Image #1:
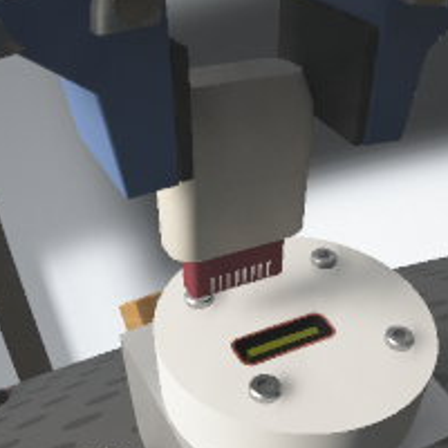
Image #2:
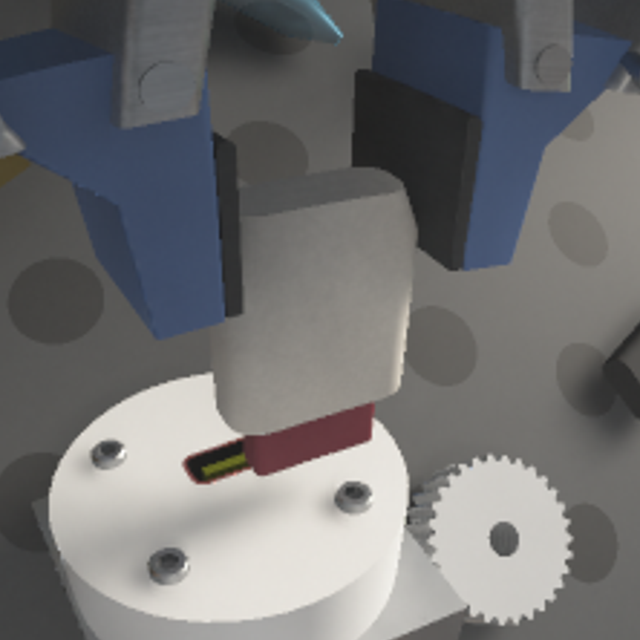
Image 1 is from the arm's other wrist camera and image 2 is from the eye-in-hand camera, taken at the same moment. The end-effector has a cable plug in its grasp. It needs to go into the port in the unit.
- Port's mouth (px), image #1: (284, 337)
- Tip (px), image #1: (233, 278)
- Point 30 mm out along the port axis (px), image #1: (296, 199)
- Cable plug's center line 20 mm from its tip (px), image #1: (233, 183)
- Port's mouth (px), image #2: (246, 452)
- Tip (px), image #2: (308, 447)
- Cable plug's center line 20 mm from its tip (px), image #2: (311, 331)
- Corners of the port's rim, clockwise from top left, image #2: (182, 460), (292, 423), (310, 446), (198, 484)
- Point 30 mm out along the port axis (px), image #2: (237, 285)
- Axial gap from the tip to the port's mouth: 7.8 mm
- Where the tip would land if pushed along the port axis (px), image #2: (308, 486)
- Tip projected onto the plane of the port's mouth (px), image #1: (233, 309)
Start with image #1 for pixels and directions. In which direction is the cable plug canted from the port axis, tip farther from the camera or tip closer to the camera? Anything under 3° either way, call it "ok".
ok
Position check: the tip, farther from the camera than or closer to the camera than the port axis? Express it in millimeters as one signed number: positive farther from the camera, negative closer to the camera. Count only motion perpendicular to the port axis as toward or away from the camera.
7.1
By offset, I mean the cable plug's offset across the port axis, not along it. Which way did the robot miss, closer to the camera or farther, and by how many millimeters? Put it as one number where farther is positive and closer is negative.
+7.1 mm
